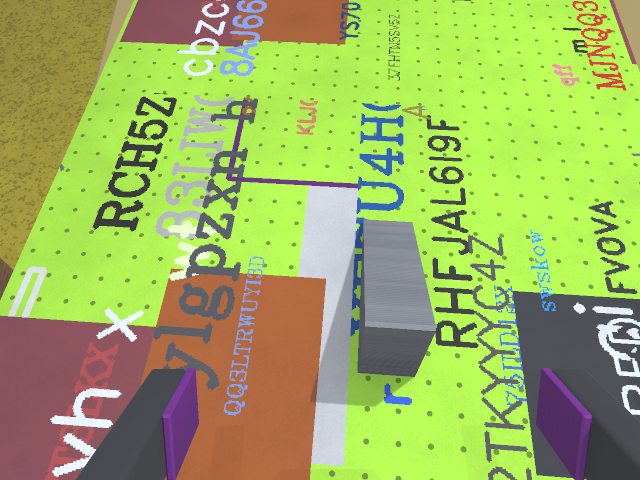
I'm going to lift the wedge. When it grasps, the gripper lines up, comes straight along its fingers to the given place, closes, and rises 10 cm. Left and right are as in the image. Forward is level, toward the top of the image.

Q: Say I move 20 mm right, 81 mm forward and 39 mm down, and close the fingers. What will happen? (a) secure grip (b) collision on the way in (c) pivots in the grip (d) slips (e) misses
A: e

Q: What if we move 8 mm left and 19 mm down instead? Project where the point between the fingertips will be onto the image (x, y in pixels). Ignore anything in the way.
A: (331, 415)
